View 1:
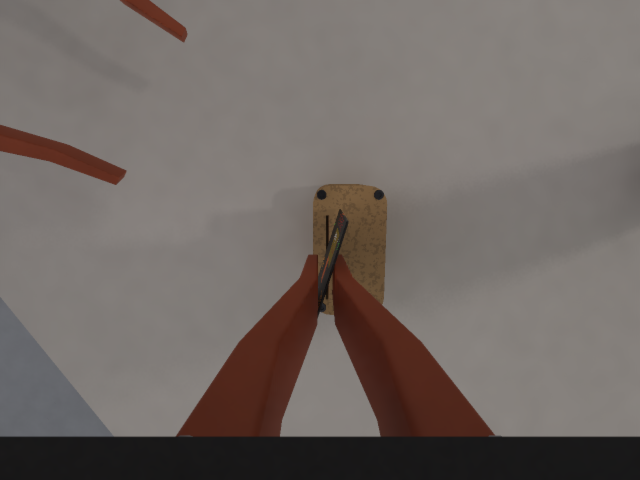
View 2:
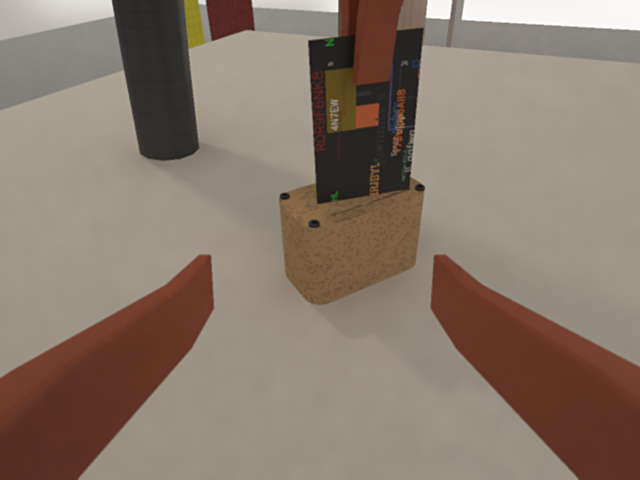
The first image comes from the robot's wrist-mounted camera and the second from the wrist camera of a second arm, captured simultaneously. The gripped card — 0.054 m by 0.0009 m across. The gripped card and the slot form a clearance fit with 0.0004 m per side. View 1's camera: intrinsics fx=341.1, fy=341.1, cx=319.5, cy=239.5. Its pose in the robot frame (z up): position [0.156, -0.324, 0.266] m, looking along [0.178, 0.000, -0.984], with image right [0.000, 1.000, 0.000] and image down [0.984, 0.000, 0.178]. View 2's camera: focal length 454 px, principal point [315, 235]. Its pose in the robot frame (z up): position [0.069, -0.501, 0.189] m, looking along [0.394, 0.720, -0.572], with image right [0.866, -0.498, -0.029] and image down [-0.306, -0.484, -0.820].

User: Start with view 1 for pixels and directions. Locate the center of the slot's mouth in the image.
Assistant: [327, 258]
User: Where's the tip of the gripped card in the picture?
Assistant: [326, 250]
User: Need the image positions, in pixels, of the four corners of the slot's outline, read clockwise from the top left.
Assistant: [325, 216], [328, 216], [328, 298], [325, 298]
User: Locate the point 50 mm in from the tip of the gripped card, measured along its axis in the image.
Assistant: [326, 269]
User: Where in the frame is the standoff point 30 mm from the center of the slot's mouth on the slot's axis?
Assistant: [328, 271]
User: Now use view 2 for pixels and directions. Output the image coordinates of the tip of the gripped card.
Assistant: [363, 196]
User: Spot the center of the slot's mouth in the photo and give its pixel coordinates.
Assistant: [372, 201]
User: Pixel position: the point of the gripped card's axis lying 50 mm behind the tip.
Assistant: [365, 111]
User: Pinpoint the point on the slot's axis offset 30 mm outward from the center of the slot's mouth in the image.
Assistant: [374, 153]
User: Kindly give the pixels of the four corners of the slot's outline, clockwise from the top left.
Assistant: [331, 214], [407, 188], [409, 189], [333, 215]
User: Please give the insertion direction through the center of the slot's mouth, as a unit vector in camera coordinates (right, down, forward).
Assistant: [0.03, 0.82, 0.57]
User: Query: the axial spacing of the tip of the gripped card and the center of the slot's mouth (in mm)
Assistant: 5.3 mm
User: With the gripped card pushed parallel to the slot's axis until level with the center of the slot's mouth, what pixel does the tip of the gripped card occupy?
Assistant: [363, 204]
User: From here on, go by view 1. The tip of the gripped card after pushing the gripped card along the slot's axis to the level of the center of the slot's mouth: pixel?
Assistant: [326, 249]
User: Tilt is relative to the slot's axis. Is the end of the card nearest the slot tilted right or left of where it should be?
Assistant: right
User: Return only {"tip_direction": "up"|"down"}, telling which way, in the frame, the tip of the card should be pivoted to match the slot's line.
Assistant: {"tip_direction": "up"}
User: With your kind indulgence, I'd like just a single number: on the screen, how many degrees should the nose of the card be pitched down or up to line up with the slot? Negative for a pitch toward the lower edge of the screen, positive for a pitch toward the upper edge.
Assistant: +2°
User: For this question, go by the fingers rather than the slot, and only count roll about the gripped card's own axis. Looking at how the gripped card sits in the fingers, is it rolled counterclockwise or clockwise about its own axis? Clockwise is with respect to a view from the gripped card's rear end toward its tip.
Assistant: clockwise
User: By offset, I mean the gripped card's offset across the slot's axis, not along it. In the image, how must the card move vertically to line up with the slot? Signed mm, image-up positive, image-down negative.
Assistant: -6.1 mm
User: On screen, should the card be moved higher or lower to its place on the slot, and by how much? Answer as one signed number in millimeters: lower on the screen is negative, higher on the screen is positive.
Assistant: -6.1 mm
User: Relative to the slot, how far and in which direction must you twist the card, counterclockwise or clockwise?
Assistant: Twist it 17° counterclockwise.
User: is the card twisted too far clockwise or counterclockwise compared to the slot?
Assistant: clockwise
